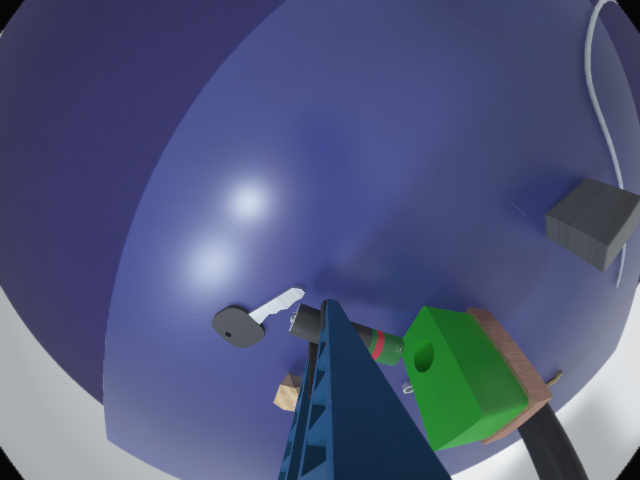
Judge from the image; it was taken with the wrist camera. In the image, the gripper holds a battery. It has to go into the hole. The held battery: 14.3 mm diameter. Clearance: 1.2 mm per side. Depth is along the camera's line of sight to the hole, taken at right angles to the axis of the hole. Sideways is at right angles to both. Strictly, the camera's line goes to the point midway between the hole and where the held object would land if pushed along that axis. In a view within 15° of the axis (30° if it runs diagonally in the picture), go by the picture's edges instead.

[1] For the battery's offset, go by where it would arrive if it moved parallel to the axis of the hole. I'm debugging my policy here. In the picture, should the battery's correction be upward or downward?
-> Downward
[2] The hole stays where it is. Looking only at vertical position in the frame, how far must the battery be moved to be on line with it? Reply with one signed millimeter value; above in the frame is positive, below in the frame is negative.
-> -1 mm
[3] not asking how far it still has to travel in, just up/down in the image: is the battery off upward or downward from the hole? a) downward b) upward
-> b
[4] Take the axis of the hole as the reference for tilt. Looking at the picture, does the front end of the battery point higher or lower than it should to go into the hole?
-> lower
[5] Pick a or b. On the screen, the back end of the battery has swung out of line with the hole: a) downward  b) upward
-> b
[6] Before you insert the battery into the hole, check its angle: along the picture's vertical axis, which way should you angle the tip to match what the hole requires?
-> Up
